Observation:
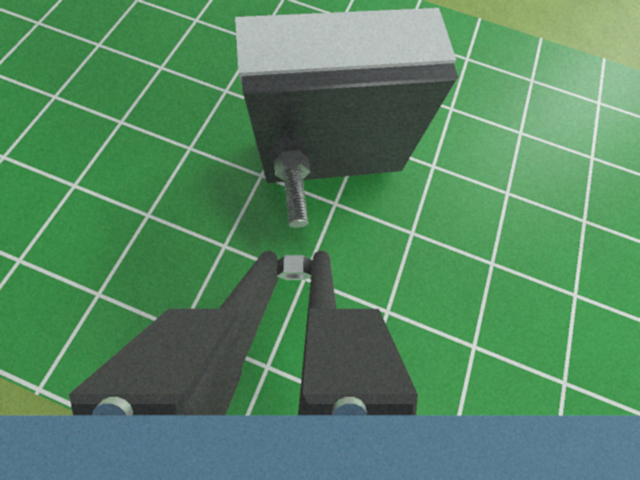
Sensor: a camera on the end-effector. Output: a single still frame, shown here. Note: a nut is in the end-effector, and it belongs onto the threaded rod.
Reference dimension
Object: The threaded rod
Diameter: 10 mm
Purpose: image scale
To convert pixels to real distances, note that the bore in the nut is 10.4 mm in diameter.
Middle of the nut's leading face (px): (295, 260)
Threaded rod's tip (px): (298, 224)
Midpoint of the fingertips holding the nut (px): (295, 267)
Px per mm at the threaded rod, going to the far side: 0.7
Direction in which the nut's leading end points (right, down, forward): [0.00, -0.93, 0.37]
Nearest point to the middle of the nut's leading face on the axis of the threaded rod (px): (301, 254)
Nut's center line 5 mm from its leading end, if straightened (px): (296, 269)
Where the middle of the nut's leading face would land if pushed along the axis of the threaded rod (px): (292, 231)
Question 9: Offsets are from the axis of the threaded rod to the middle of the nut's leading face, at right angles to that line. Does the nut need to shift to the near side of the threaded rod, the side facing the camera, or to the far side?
near
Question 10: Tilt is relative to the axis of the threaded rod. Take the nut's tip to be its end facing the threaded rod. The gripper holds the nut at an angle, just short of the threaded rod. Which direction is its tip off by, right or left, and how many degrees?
Right, 7 degrees
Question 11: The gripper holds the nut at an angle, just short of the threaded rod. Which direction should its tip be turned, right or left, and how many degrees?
Left, 7 degrees
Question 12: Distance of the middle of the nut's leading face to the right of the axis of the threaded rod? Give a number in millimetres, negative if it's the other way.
-3.6
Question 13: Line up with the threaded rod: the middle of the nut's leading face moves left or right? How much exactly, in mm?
Right, 3.6 mm
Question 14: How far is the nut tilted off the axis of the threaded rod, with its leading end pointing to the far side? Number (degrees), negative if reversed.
4
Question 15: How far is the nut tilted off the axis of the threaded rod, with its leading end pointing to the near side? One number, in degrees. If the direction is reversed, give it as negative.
-4
